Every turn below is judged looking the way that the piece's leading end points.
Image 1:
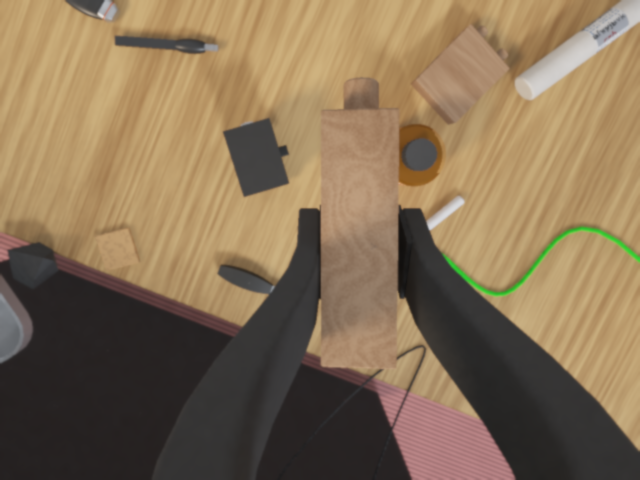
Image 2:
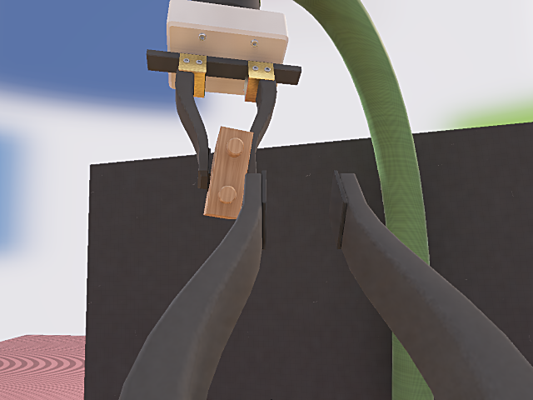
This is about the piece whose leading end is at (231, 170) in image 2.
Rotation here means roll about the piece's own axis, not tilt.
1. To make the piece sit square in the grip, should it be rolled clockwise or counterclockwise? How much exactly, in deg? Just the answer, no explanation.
7 degrees clockwise
